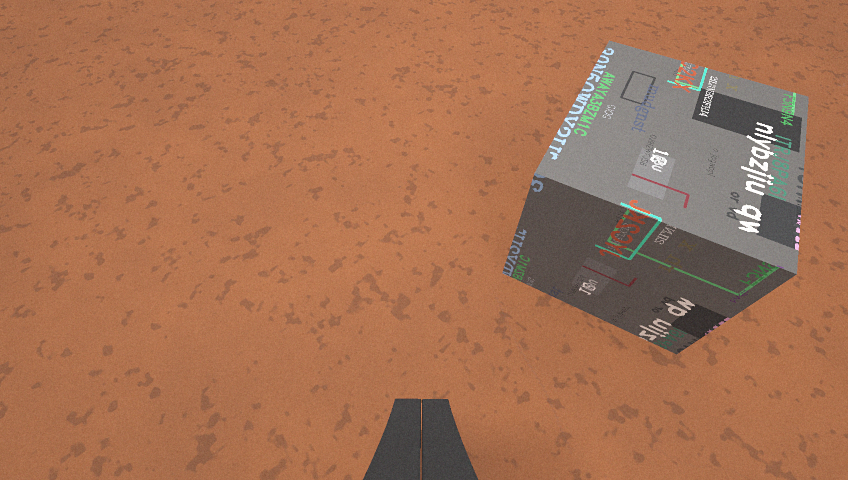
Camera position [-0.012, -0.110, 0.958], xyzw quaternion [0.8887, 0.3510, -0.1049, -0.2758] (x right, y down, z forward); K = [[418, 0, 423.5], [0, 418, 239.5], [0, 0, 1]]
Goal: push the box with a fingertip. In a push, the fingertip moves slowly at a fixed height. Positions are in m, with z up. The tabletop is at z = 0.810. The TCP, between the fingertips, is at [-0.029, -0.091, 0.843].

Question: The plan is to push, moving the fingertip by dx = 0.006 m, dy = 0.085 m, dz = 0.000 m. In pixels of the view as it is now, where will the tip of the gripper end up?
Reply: [606, 227]

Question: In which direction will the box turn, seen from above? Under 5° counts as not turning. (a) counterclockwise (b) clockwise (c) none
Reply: c

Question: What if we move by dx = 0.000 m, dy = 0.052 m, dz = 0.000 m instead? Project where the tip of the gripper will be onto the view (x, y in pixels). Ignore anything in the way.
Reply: [534, 278]

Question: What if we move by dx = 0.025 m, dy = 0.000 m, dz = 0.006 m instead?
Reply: [500, 476]

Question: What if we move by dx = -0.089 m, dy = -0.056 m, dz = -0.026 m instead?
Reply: [115, 361]

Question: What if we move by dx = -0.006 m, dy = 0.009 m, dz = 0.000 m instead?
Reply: [427, 363]

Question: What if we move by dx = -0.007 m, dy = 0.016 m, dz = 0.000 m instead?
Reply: [442, 344]
